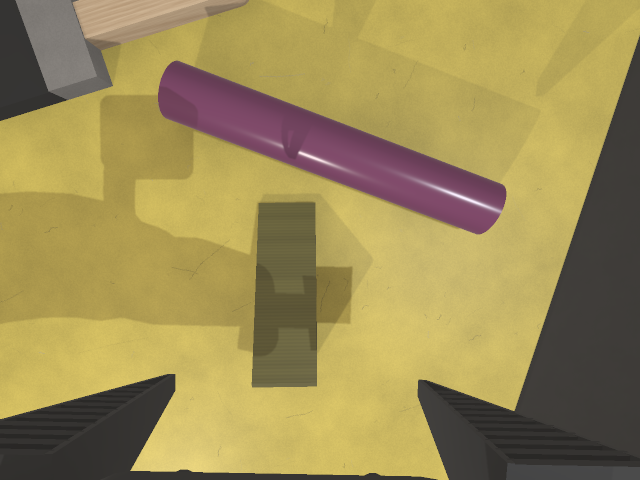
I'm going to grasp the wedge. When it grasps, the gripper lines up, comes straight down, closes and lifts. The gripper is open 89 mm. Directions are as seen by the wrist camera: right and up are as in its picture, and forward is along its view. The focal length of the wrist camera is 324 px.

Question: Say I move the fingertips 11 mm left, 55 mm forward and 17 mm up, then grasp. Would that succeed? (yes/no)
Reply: yes

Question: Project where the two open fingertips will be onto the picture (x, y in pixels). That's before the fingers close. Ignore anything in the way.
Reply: [199, 305] and [366, 309]

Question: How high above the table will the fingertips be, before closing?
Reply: 15 mm

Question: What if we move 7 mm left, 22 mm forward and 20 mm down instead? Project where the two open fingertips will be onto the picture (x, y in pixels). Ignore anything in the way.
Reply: [183, 406] and [387, 410]

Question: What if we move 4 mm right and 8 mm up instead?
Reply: [185, 359] and [427, 364]

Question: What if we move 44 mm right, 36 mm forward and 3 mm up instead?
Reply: [300, 343] and [486, 348]

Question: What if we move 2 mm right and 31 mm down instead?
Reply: [181, 468] and [423, 472]
